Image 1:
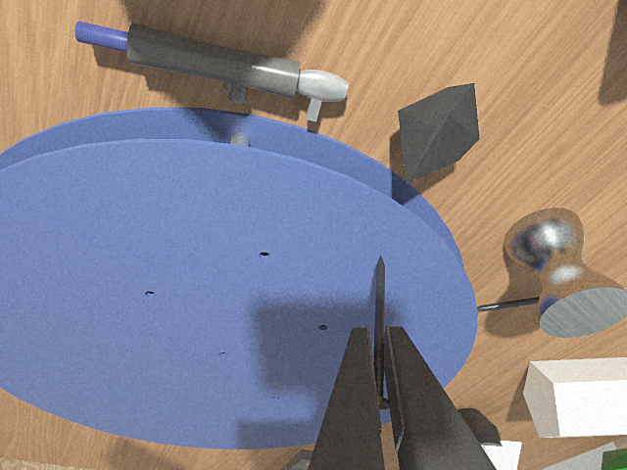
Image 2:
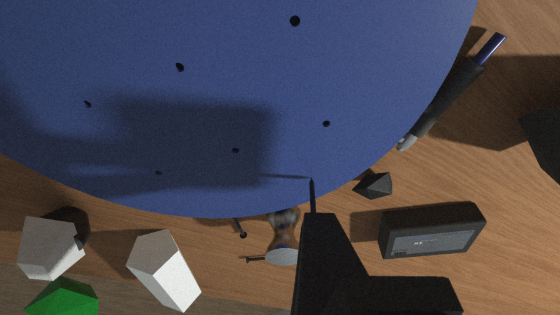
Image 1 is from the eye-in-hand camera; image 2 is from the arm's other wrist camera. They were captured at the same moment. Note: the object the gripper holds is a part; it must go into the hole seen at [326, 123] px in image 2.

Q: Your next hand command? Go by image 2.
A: Swing the part's rear end 2° right and 9° to the far side, pivoting on its tip. Move the part 10.8 mm right and 33.1 mm to the near side. Then push it straight in.
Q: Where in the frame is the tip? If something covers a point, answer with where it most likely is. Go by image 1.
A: (380, 255)
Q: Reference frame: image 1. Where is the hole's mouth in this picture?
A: (264, 255)
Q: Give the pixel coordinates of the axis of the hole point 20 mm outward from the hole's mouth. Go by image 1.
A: (259, 311)
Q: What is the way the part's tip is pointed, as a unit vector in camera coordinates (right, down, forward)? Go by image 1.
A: [0.12, -0.76, 0.64]
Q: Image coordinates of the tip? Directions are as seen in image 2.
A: (311, 178)
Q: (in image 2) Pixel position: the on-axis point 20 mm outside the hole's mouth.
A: (333, 157)
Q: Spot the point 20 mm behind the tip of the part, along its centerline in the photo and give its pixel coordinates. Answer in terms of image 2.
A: (313, 207)
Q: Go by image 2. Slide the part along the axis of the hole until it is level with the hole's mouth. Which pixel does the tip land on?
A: (311, 177)
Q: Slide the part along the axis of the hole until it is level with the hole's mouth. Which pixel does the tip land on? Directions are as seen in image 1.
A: (380, 255)
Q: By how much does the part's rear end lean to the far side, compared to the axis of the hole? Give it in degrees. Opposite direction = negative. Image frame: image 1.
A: +5
